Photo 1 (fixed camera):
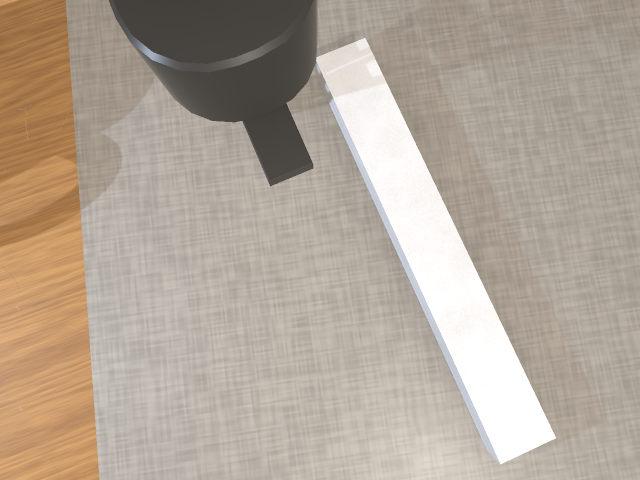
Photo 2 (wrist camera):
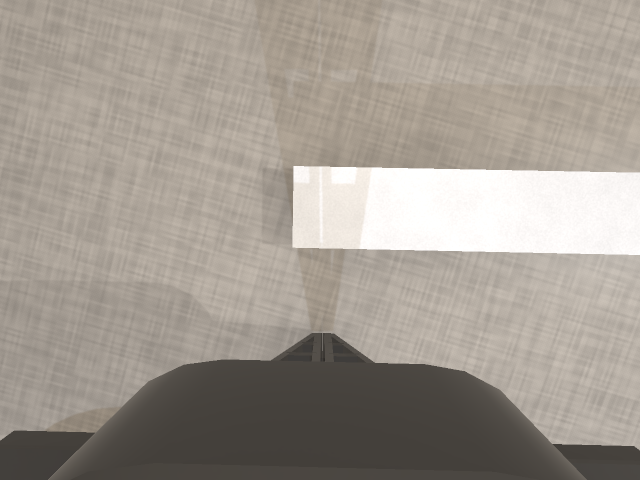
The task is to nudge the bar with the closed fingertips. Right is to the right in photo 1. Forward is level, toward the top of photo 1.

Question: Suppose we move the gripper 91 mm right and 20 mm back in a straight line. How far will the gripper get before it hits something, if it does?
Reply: About 45 mm
